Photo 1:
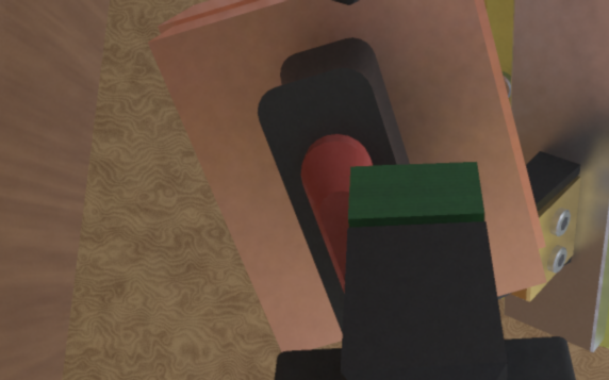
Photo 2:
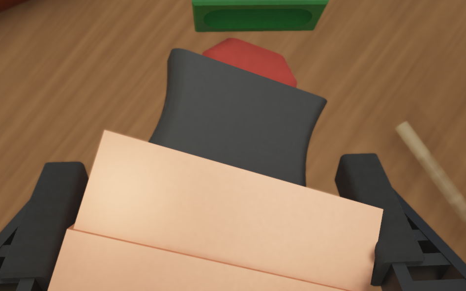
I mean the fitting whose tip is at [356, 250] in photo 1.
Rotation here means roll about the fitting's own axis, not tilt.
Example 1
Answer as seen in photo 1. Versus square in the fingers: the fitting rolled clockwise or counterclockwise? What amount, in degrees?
14° counterclockwise

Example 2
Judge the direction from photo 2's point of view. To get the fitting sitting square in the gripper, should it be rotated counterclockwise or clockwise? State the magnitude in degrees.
14° counterclockwise

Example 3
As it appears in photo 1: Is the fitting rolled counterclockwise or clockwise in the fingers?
Counterclockwise
